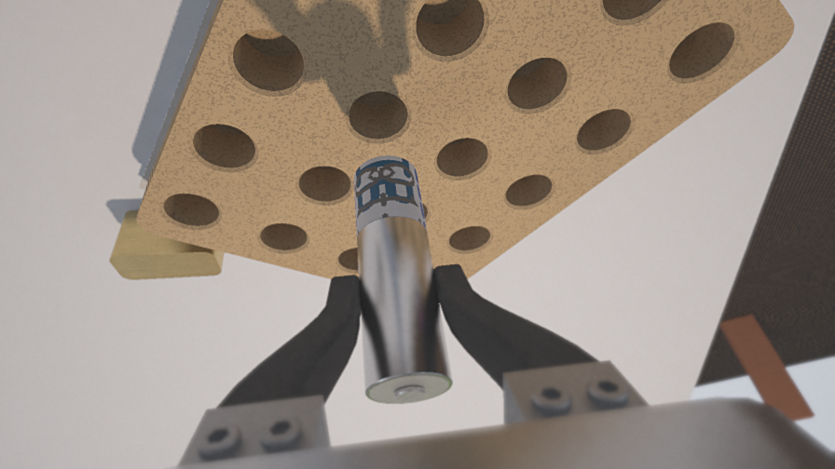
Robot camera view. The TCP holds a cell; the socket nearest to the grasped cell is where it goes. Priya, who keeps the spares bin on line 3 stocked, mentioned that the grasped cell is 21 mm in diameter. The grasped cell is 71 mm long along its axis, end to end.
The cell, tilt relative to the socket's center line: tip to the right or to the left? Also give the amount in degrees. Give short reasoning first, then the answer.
Tip at (385,178)
50 mm back along its center line: (401,314)
If it were straight, that would be at (401,314)
The difference has a component of 0.0 px to the left
At about 3.8 px/mm, that's 0.0 / 3.8 = 0.0 mm
Its tail end leans asin(0.0 / 50) = 0° that way
Final answer: 0°
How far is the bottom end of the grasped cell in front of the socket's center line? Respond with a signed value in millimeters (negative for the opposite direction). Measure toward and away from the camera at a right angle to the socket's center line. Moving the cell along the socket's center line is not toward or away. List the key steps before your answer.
Tip at (385,178), socket at (378,118)
Gap along the axis ≈ 28.4 mm
Pushed straight in, it lands at (379,122)
Its miss has a component of 4.0 px away from the viewer
Scale that way ≈ 2.19 px/mm
Offset = 4.0 / 2.19 = 1.8 mm
Final answer: -1.8
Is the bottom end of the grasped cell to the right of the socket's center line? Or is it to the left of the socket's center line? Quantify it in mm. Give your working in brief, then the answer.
Tip at (385,178), socket at (378,118)
Gap along the axis ≈ 28.4 mm
Pushed straight in, it lands at (379,122)
Its miss has a component of 0.5 px to the right
Scale that way ≈ 2.74 px/mm
Offset = 0.5 / 2.74 = 0.2 mm
Final answer: Right, 0.2 mm
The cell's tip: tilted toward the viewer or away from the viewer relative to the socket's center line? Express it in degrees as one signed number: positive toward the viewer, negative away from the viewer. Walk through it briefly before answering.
If it were straight, the cell would be seen about 46° from end-on
It's seen about 46° from end-on
Its tail end leans 46 - 46 = 0°
Final answer: 0
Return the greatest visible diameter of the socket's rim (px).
59 px
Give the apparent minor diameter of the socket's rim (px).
47 px
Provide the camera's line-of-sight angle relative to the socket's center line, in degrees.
39°
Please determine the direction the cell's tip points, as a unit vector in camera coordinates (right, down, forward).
[-0.12, -0.79, 0.60]
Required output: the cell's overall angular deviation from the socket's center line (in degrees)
0°
